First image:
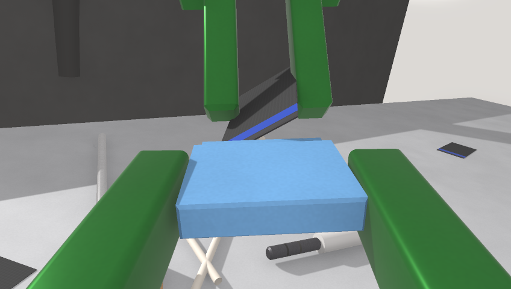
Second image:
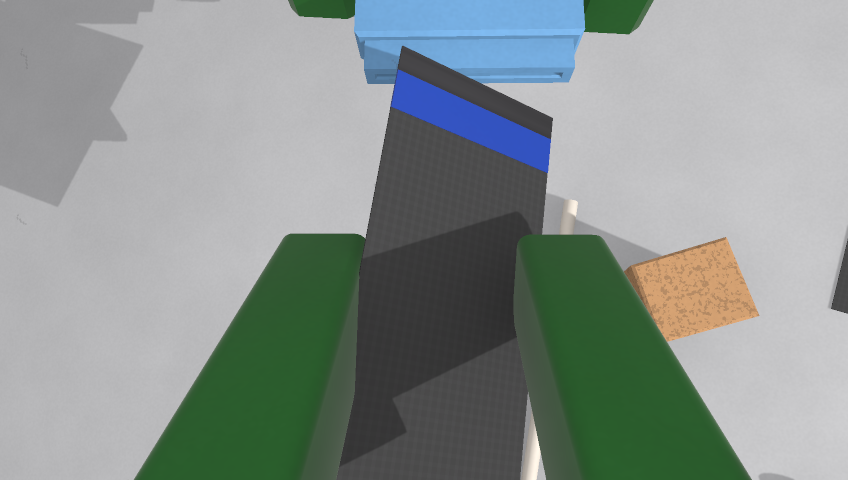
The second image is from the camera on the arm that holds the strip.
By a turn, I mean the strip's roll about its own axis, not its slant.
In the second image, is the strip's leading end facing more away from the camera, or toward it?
Away
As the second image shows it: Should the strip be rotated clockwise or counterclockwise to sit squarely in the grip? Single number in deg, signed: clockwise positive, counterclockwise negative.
-31
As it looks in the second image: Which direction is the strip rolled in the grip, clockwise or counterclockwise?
Clockwise
